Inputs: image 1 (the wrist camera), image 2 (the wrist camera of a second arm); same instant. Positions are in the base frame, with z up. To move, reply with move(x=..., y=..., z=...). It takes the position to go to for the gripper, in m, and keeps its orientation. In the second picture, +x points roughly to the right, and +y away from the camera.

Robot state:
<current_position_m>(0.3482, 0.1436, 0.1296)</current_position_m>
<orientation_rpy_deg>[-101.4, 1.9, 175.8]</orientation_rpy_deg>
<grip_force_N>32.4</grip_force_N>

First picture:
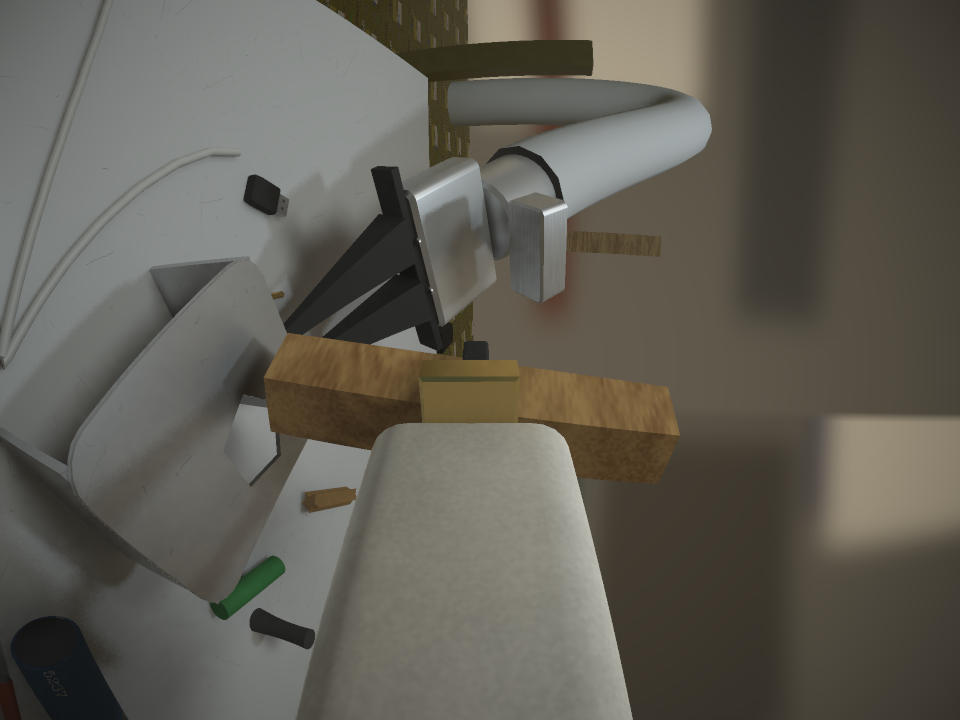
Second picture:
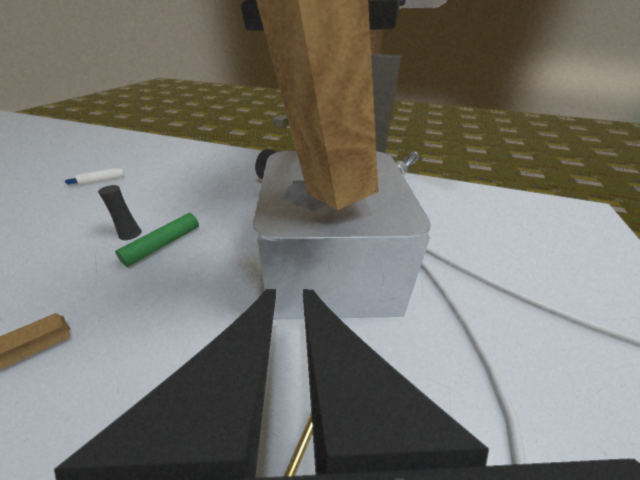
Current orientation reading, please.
[-101.4, 1.9, 175.8]
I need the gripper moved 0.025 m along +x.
move(x=0.3732, y=0.1436, z=0.1296)
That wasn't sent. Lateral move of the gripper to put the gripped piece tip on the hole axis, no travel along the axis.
move(x=0.3295, y=0.1560, z=0.1296)
